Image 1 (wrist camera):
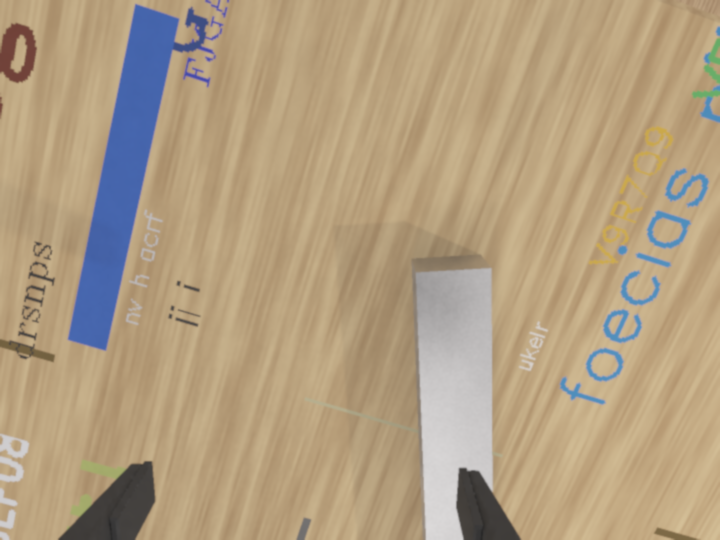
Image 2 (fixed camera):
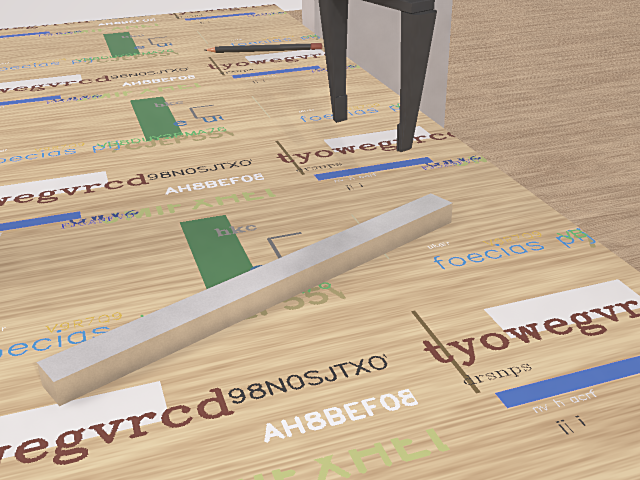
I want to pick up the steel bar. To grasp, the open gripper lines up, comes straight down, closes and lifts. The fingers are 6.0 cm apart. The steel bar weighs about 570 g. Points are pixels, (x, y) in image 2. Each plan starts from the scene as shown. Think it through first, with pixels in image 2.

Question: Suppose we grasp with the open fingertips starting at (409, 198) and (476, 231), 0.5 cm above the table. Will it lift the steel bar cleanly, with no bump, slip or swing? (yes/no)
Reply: Way in: clear.
The fingers overlap it by 0.9 cm from their tips.
Width at the pads: 1.8 cm
Once gripped, the pads press on it head-on.
Weight: about 570 g
Center of mass: (278, 280), 13.2 cm horizontally from the middle of where it's gripped
That's more twist than the pads can resist.
Answer: no

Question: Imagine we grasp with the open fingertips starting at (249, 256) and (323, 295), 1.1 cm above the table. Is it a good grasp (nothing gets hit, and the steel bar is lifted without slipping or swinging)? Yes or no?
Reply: Way in: clear.
The fingers overlap it by 0.3 cm from their tips.
Width at the pads: 1.9 cm
Once gripped, the pads press on it about 5° from head-on.
Weight: about 570 g
Center of mass: (278, 280), 0.2 cm horizontally from the middle of where it's gripped
The pads can hold that.
Answer: Yes

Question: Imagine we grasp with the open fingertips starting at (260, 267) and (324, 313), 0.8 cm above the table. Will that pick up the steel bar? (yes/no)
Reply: Way in: clear.
The fingers overlap it by 0.7 cm from their tips.
Width at the pads: 1.8 cm
Once gripped, the pads press on it head-on.
Weight: about 570 g
Center of mass: (278, 280), 0.0 cm horizontally from the middle of where it's gripped
The pads can hold that.
Answer: yes

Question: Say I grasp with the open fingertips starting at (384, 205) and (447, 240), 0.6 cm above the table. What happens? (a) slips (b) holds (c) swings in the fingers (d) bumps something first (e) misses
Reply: Way in: clear.
The fingers overlap it by 0.8 cm from their tips.
Width at the pads: 1.9 cm
Once gripped, the pads press on it about 5° from head-on.
Weight: about 570 g
Center of mass: (278, 280), 10.9 cm horizontally from the middle of where it's gripped
That's more twist than the pads can resist.
Answer: c

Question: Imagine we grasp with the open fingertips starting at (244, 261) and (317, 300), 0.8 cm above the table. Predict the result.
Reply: Way in: clear.
The fingers overlap it by 0.7 cm from their tips.
Width at the pads: 1.9 cm
Once gripped, the pads press on it about 5° from head-on.
Weight: about 570 g
Center of mass: (278, 280), 0.0 cm horizontally from the middle of where it's gripped
The pads can hold that.
Answer: It's held firmly, and lifts cleanly.

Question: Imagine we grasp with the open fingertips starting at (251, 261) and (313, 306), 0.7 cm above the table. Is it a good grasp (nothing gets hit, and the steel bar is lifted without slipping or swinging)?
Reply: Way in: clear.
The fingers overlap it by 0.7 cm from their tips.
Width at the pads: 1.8 cm
Once gripped, the pads press on it head-on.
Weight: about 570 g
Center of mass: (278, 280), 0.0 cm horizontally from the middle of where it's gripped
The pads can hold that.
Answer: Yes
